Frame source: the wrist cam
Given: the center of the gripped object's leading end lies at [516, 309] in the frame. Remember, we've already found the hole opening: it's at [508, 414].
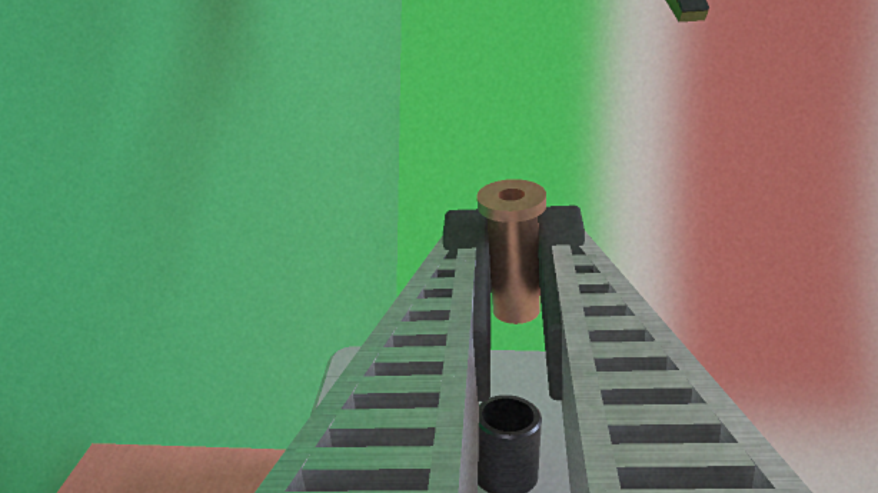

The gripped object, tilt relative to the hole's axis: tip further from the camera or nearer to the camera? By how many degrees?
Further, 6°
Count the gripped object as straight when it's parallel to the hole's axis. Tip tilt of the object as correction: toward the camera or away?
As correction, the tip should be tilted 6° toward the camera.
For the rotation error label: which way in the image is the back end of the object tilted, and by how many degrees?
Left, 4°
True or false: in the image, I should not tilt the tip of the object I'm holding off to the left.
False
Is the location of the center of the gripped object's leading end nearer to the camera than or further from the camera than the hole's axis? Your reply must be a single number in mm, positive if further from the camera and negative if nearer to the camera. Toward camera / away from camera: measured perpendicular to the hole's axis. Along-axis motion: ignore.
10.6
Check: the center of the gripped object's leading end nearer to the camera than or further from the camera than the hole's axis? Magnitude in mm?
Further, 10.6 mm
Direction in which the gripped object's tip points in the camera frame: [0.07, 0.89, 0.45]
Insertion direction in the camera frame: [-0.01, 0.93, 0.36]
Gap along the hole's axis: 14.4 mm
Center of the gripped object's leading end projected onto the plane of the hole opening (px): [513, 377]
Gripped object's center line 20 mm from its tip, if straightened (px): [520, 205]
